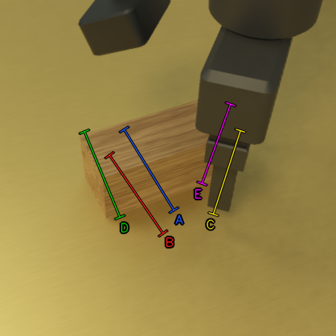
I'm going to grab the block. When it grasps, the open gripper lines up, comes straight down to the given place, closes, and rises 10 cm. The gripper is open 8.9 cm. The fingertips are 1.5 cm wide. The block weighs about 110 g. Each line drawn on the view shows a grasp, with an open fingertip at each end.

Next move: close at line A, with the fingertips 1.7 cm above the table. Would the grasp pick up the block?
Yes.
